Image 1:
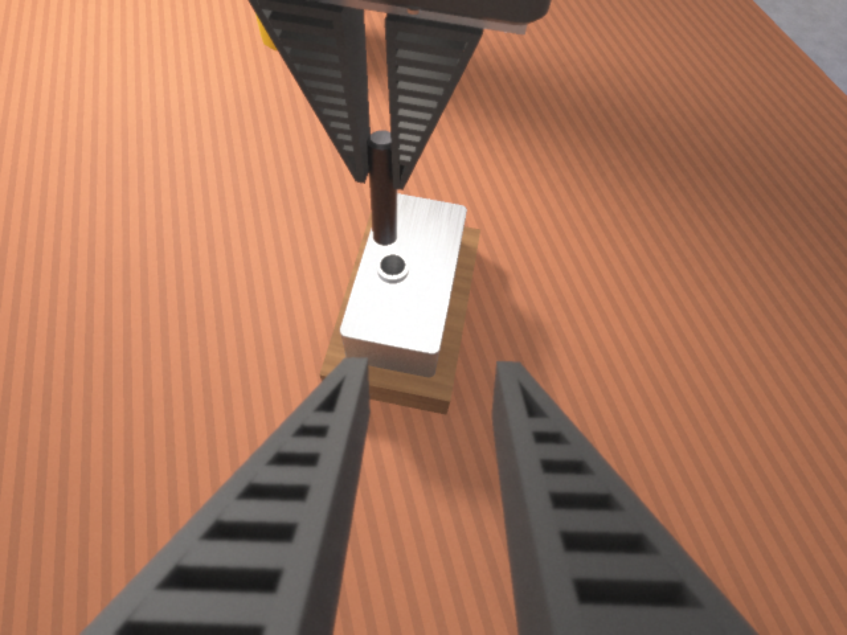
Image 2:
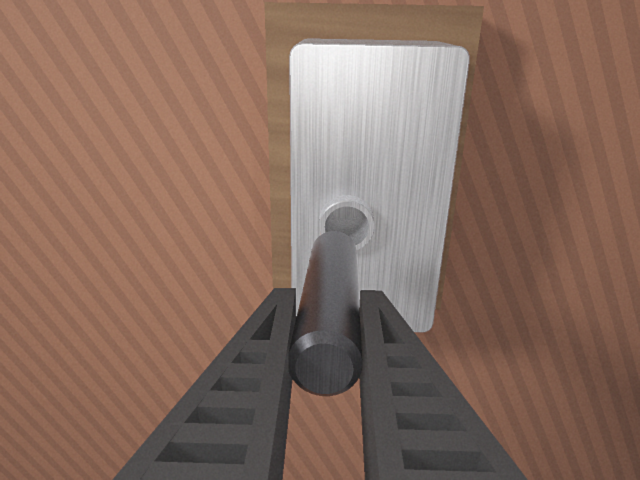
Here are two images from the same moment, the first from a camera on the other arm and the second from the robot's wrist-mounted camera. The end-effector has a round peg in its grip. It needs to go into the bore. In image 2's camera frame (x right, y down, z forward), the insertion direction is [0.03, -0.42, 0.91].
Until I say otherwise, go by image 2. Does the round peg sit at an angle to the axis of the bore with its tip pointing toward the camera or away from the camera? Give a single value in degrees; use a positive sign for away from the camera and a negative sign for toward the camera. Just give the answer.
7.2
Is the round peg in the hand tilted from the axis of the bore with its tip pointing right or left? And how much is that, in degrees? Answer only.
1.3° right
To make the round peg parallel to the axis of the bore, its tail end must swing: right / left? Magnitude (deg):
1.3° right
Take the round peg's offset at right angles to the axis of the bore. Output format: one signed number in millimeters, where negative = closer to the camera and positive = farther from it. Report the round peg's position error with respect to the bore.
-1.9
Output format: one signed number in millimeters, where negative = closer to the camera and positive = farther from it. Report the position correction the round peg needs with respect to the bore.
1.9
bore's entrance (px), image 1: [392, 264]
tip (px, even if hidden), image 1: [385, 238]
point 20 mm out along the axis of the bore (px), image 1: [392, 245]
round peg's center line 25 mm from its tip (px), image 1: [384, 206]
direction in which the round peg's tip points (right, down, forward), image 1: [-0.04, 0.59, 0.81]
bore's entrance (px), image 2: [346, 227]
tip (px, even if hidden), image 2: [334, 250]
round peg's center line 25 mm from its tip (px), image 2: [331, 280]
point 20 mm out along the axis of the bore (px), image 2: [348, 251]
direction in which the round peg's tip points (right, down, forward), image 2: [0.06, -0.30, 0.95]
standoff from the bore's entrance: 23.3 mm
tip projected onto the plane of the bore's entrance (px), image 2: [334, 222]
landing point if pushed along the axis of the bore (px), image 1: [385, 261]
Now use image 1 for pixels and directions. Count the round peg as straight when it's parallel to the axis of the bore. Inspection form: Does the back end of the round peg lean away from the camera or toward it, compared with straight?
The back end leans 7.3° away from the camera.
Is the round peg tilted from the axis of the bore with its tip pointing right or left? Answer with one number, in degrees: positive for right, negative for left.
0.0
